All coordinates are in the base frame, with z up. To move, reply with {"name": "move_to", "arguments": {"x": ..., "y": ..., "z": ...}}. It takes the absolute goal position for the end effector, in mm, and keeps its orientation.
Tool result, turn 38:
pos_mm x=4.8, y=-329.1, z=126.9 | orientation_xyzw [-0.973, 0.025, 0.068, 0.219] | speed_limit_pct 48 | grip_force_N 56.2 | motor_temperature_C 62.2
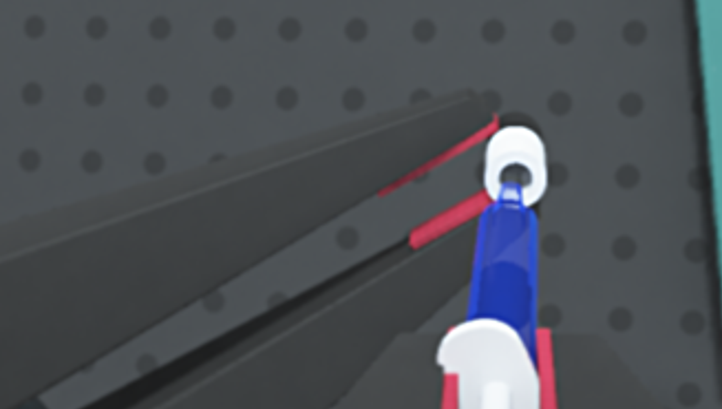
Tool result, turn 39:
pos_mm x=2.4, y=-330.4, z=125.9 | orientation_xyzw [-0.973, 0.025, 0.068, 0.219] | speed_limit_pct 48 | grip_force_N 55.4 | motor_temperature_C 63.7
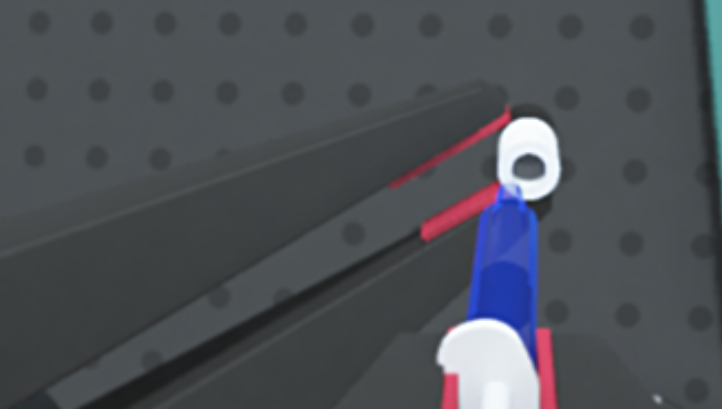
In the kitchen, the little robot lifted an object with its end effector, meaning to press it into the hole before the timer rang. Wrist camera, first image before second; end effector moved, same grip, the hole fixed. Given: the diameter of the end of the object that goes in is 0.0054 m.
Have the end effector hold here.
{"name": "move_to", "arguments": {"x": 2.4, "y": -330.4, "z": 125.9}}

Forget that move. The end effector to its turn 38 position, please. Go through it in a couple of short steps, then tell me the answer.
Now at x=2.4, y=-330.4, z=125.9
Move by x=2.4, y=1.3, z=1.0
x: 2.4 + 2.4 = 4.8
y: -330.4 + 1.3 = -329.1
z: 125.9 + 1.0 = 126.9
So: {"name": "move_to", "arguments": {"x": 4.8, "y": -329.1, "z": 126.9}}
